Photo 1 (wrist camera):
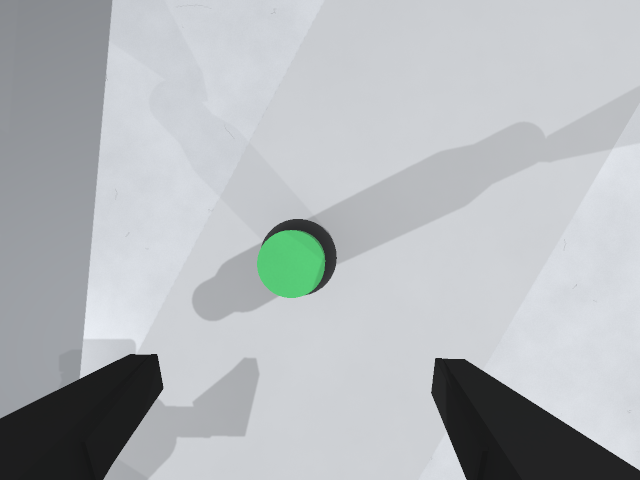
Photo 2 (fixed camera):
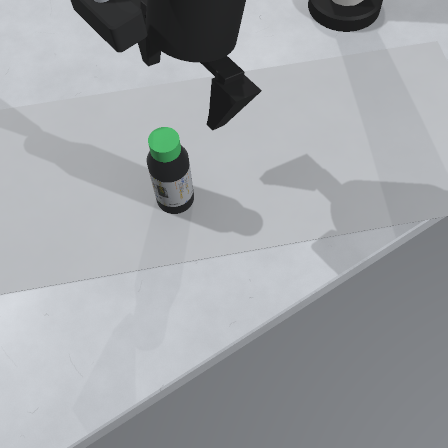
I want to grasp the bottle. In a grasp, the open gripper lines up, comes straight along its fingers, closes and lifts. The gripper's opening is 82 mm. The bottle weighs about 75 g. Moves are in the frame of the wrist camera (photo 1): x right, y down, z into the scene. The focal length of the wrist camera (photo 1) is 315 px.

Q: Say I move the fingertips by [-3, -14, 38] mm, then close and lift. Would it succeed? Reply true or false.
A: false

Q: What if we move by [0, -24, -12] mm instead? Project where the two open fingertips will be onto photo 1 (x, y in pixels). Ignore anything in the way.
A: [137, 298] and [449, 301]

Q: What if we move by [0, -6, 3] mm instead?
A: [165, 348] and [429, 352]

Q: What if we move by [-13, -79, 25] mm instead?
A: [161, 137] and [376, 136]

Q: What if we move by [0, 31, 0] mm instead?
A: [161, 471] and [432, 478]

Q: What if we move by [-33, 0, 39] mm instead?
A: [129, 333] and [320, 335]

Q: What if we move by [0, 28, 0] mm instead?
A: [161, 460] and [432, 467]

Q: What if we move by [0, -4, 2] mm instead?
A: [164, 354] and [430, 357]
